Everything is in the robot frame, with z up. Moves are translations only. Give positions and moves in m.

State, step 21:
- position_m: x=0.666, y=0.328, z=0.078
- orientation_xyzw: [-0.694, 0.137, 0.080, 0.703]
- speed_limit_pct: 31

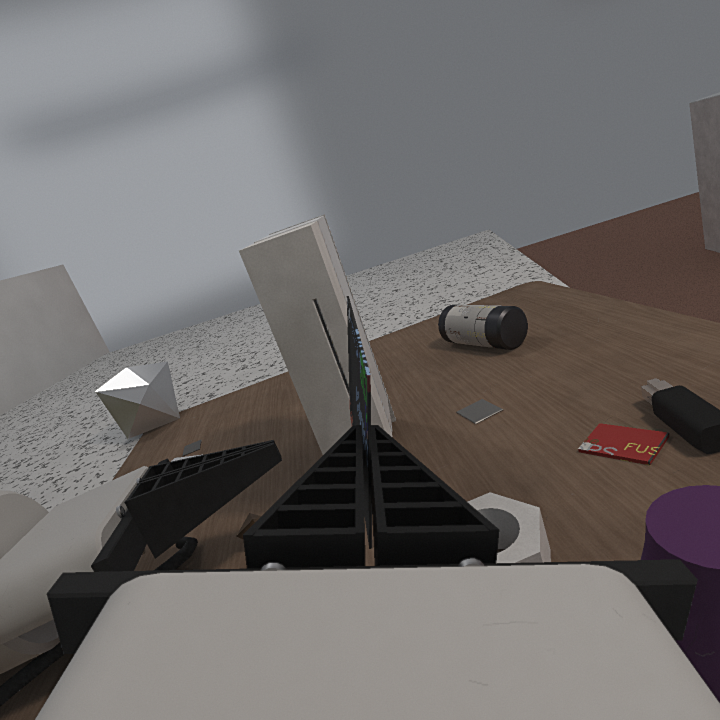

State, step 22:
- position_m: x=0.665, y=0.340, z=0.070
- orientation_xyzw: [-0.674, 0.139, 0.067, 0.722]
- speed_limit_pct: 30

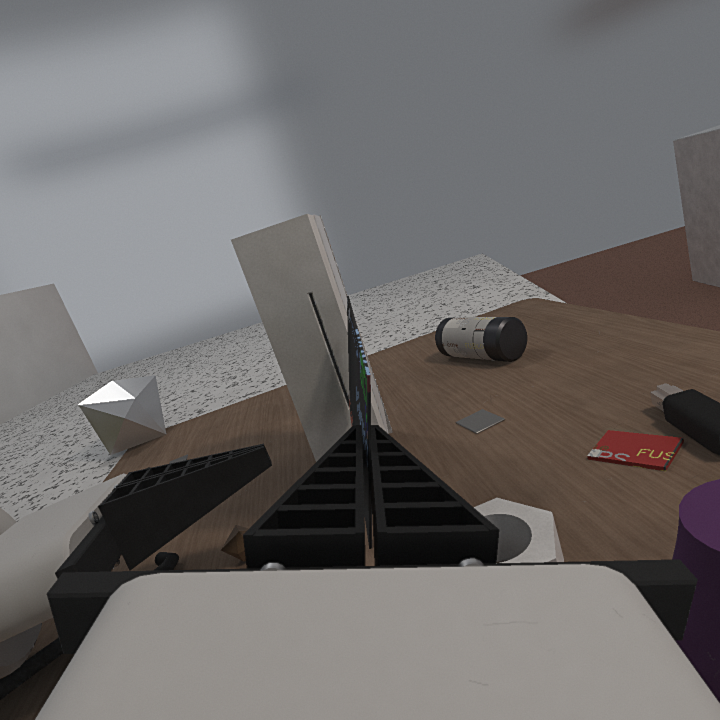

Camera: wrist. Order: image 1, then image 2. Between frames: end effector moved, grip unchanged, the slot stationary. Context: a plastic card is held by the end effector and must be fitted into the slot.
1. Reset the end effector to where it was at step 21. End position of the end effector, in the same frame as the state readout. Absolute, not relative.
x=0.666, y=0.328, z=0.078
